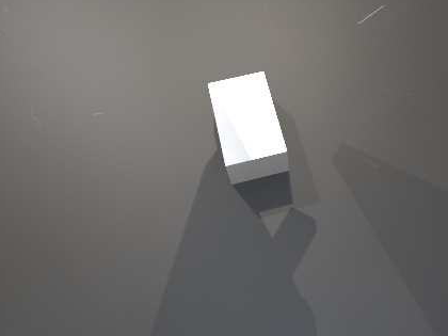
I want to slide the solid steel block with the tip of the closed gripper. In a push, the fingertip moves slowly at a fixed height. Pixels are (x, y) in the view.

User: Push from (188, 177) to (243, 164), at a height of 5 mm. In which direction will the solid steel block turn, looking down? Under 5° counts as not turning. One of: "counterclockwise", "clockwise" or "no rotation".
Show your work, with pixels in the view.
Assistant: In the view, it goes mostly right.
The center of mass is at (247, 126). Projected to the push's height, it's at (249, 131).
The push's line passes below the center of mass.
Pushing right, below the center of mass, turns it counterclockwise.
Answer: counterclockwise
